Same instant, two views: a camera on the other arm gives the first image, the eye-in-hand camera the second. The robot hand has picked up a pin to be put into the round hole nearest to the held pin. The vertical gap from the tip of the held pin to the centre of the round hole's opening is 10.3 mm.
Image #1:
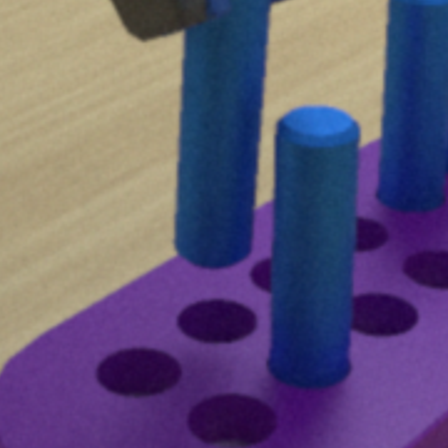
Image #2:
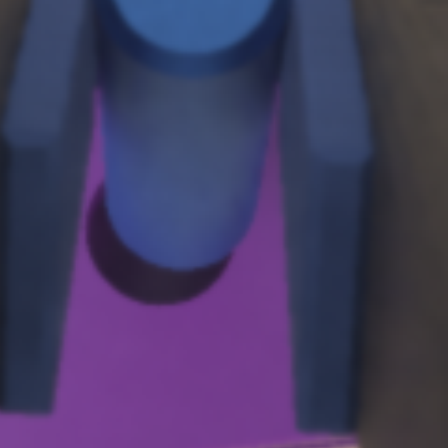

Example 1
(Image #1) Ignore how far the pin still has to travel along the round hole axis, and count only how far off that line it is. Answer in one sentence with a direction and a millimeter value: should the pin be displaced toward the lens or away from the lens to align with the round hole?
It should be displaced 1.3 mm away from the lens.
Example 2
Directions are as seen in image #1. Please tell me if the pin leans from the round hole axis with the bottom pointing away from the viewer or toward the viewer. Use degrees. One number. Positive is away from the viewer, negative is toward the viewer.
4
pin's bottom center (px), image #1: (212, 251)
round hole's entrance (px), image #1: (217, 321)
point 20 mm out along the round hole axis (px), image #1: (218, 171)
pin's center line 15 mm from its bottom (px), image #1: (219, 138)
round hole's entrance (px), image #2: (160, 229)
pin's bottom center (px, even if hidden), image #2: (181, 197)
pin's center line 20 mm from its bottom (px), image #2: (185, 111)
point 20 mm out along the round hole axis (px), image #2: (159, 181)
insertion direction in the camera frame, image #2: [0.11, 0.25, 0.96]
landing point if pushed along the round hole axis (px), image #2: (180, 221)
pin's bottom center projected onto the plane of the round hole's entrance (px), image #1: (212, 326)
